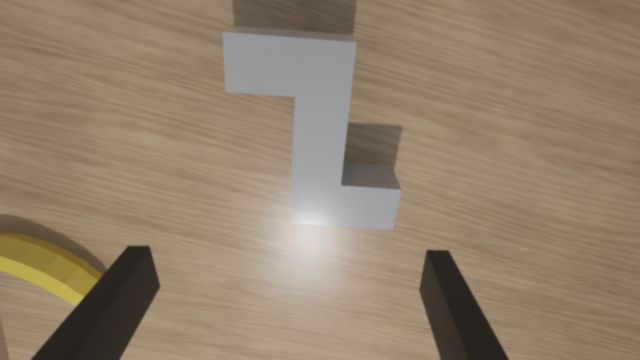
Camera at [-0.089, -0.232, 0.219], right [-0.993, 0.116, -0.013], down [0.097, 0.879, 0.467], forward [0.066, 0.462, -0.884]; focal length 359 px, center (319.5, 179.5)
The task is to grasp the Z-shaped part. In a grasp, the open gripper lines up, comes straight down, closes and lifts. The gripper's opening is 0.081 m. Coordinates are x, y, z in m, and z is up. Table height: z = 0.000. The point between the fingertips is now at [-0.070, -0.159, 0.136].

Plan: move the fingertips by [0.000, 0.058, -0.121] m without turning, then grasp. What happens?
A finger hits the Z-shaped part on the way in.
